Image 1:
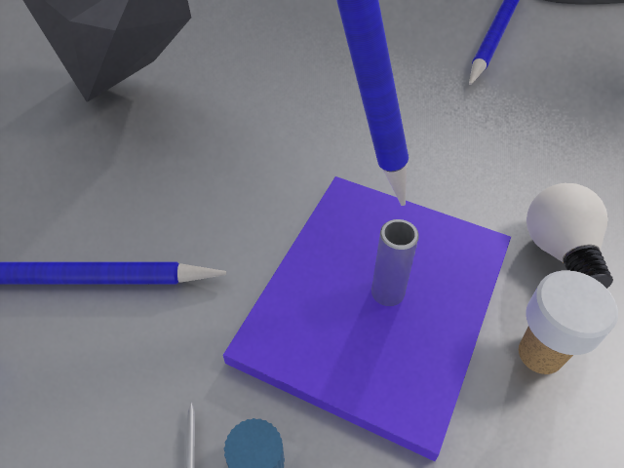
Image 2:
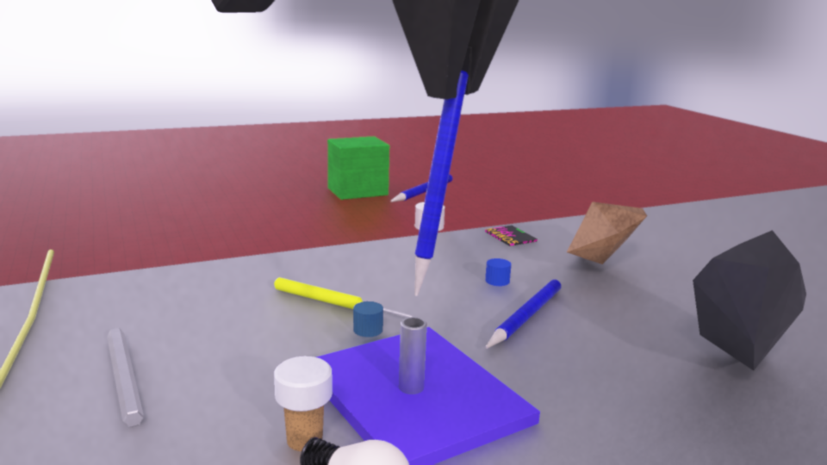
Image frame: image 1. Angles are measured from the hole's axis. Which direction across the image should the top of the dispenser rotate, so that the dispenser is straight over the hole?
Right
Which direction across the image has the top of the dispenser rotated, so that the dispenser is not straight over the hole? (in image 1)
Left
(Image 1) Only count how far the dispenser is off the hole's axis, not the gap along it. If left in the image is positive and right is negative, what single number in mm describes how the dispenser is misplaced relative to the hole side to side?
+0.6 mm
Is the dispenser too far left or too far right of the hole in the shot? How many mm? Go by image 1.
Left, 0.6 mm
